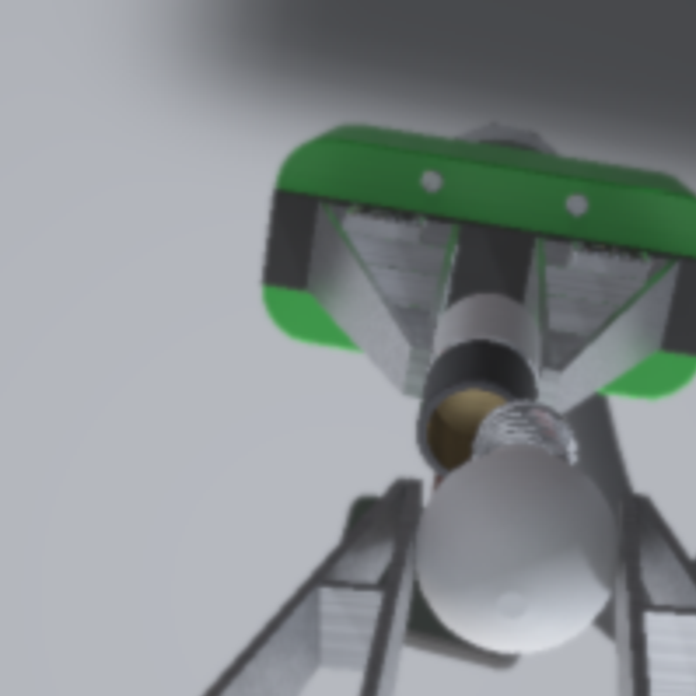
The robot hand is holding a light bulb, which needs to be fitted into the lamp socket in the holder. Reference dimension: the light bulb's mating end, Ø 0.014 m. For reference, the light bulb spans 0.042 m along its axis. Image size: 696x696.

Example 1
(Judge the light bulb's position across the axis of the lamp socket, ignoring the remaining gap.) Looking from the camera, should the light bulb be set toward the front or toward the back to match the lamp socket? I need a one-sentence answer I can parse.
It should be set toward the back.
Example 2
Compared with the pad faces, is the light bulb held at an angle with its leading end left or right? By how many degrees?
0°
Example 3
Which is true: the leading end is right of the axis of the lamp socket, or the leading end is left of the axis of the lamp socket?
Right
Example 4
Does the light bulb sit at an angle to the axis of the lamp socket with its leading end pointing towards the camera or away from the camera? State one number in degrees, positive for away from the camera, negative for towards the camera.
0
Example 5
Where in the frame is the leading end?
(524, 443)
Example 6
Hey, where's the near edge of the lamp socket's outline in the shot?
(479, 390)
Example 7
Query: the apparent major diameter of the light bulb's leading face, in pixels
97
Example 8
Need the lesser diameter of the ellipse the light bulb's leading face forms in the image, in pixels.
86
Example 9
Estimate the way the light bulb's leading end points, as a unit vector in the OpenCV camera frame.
[0.14, -0.53, 0.84]
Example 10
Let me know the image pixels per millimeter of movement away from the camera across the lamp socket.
6.1
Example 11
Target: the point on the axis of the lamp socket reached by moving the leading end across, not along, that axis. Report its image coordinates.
(470, 471)
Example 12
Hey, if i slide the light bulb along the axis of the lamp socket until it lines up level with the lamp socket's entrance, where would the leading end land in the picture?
(527, 408)
